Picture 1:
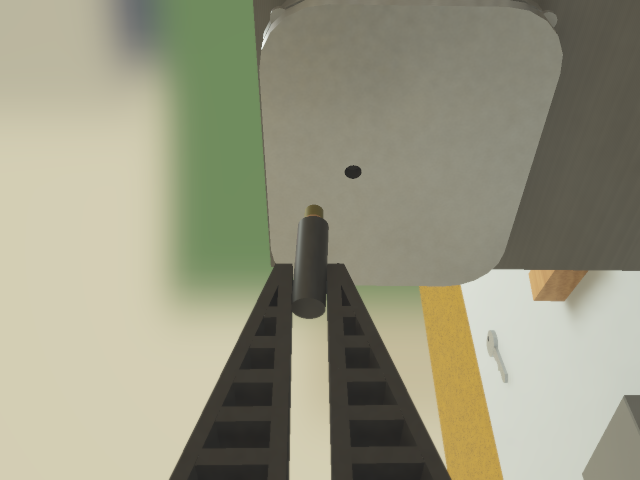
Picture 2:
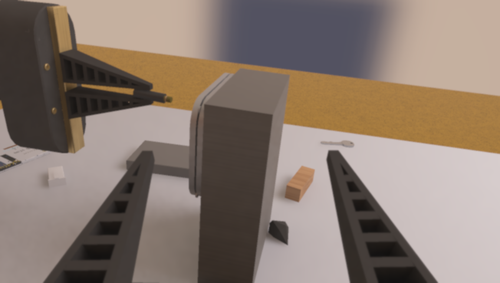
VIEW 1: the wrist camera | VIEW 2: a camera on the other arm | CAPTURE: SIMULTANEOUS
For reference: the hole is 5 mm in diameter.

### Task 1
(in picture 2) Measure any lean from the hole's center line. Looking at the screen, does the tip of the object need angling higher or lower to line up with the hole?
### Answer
Higher

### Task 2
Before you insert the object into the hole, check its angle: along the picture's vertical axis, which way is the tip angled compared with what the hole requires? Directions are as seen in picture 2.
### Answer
Down

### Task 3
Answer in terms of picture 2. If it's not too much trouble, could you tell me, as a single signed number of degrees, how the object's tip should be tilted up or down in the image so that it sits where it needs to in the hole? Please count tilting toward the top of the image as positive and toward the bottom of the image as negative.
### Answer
+2°

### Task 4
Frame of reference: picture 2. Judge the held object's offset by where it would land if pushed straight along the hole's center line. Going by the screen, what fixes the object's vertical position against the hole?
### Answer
Bring it lower

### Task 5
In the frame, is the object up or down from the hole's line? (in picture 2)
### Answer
It's up from the line in the frame.

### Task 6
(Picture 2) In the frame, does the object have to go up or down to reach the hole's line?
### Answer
It has to go down in the frame.

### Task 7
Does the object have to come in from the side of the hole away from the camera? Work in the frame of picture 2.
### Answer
No

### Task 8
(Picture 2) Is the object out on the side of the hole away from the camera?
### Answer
No
